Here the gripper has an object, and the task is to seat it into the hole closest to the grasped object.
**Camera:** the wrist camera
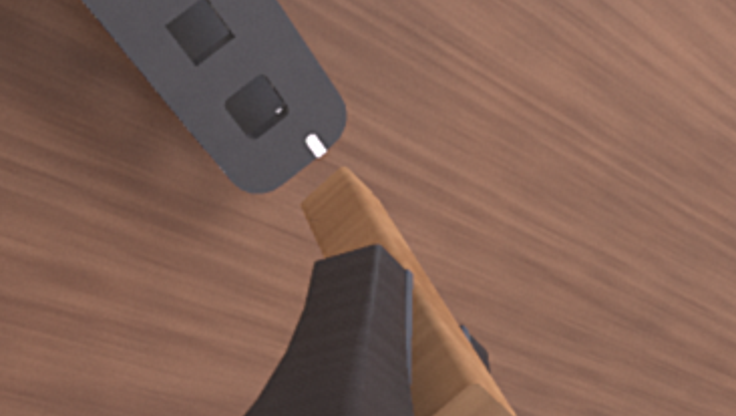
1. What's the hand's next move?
Swing the object's rear end 9 deg to the right and 3 deg toward the top of the picture, pivoting on its tip. Turn it 8 deg clockwise, as seen from its rear end. Shift the object 5 mm to the right and 1 mm toward the bottom of the picture. Then slide it straight in.
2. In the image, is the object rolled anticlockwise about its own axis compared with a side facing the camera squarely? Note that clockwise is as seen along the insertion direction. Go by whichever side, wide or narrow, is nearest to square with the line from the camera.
Yes
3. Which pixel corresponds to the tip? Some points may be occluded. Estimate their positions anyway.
[340, 204]
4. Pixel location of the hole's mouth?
[257, 107]
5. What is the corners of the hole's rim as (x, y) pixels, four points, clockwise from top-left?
[221, 103], [263, 71], [292, 111], [251, 143]
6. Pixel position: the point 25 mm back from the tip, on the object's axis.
[381, 278]
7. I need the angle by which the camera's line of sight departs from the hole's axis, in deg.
22
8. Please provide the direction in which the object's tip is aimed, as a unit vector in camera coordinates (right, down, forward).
[-0.32, -0.48, 0.82]
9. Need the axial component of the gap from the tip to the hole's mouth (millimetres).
61
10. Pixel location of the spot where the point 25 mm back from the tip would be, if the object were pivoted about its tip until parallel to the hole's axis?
[405, 265]
